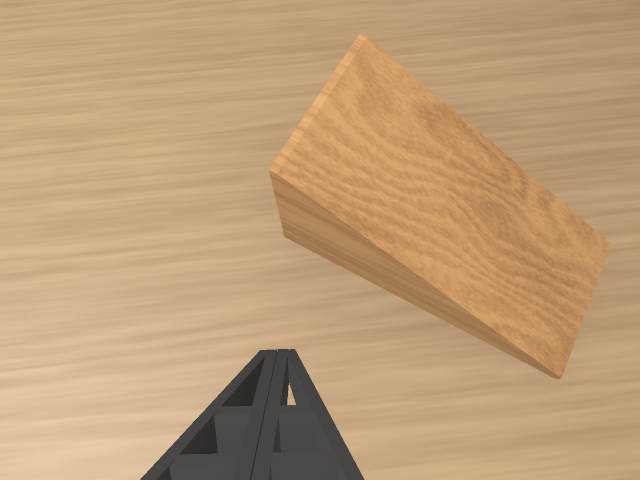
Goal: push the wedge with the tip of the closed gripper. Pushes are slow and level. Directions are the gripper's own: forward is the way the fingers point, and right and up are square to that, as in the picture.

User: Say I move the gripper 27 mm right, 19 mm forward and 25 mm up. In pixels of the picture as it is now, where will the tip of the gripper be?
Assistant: (392, 225)

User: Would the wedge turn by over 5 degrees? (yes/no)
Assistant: no
